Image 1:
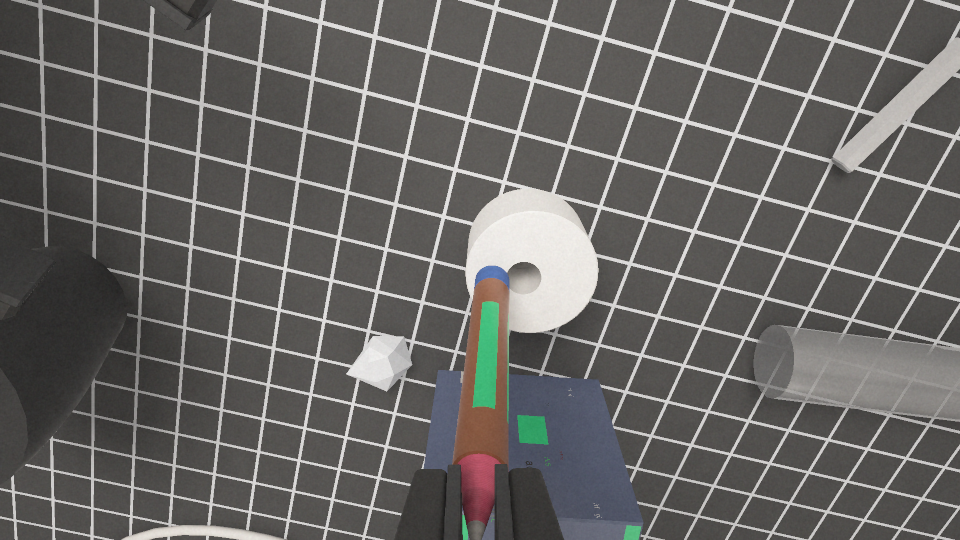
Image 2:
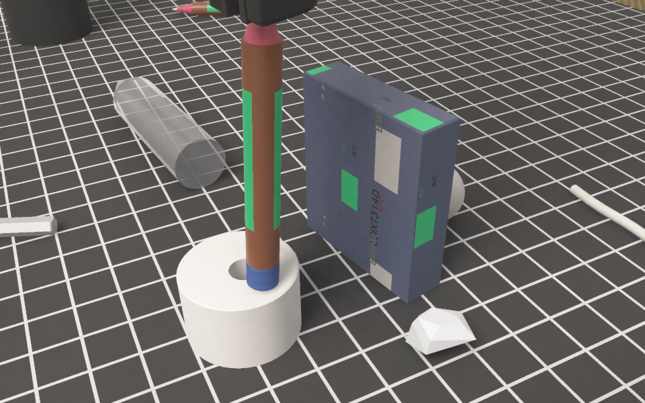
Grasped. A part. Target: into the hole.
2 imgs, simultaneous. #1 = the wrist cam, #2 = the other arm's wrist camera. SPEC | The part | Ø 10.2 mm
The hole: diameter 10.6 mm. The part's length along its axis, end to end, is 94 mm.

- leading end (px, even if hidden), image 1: (492, 279)
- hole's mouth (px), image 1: (523, 278)
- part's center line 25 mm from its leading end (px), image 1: (489, 321)
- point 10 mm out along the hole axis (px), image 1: (525, 292)
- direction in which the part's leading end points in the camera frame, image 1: [0.06, -0.43, 0.90]
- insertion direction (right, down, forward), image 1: [0.03, -0.38, 0.92]
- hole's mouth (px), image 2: (244, 269)
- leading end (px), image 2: (262, 282)
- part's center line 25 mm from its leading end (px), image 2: (262, 217)
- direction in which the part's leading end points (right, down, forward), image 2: [-0.05, 0.82, 0.57]
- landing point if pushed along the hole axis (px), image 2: (262, 283)
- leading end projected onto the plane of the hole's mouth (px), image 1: (492, 278)
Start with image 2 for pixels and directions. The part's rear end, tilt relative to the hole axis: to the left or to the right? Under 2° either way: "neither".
right
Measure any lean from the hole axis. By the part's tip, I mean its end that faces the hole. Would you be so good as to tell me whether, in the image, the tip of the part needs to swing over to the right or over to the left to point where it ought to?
It needs to swing 4° over to the right.
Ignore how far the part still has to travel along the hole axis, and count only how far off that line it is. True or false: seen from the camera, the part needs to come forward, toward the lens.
False
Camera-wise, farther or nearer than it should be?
Nearer
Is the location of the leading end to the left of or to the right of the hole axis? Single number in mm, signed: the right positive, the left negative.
5.2
